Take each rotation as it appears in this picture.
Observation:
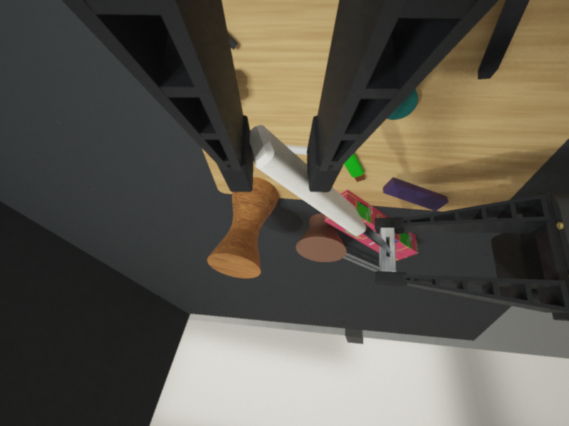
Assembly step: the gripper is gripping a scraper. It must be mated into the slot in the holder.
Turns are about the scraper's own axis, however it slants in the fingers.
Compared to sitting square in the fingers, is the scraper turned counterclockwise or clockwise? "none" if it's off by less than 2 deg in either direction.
counterclockwise
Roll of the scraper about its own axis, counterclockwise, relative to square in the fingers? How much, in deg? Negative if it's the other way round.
20
